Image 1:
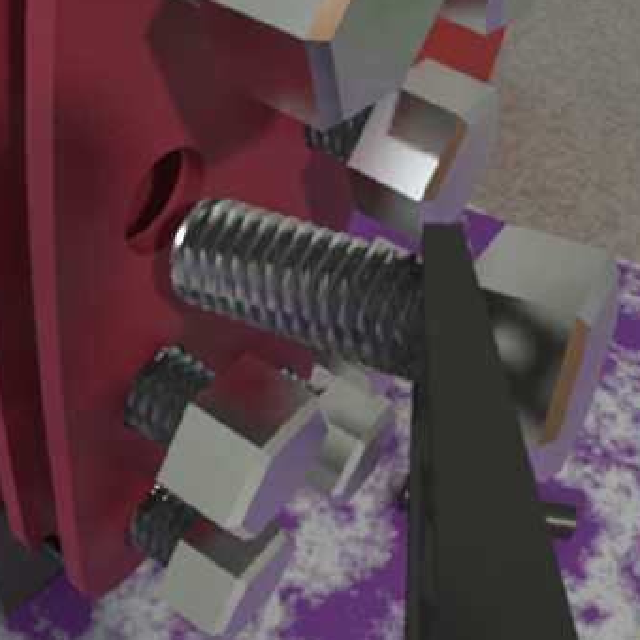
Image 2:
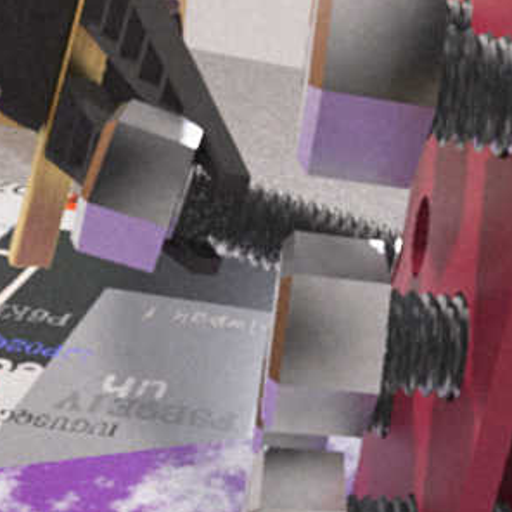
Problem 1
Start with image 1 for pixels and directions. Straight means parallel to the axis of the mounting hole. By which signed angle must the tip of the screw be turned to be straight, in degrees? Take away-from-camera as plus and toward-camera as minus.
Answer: -8°
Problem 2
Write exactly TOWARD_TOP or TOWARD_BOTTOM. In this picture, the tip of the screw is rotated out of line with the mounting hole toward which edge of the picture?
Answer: TOWARD_BOTTOM
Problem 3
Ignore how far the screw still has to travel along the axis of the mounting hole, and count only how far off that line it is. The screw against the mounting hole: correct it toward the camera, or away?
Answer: toward the camera
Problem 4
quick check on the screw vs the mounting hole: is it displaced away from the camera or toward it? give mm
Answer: away from the camera, 6 mm
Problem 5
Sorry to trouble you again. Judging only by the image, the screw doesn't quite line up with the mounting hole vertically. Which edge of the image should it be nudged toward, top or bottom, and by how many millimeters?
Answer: Top, 3 mm
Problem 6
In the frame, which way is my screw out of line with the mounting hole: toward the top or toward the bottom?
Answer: bottom
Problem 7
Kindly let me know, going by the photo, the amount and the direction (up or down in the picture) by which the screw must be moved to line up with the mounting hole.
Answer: Up, 3 mm
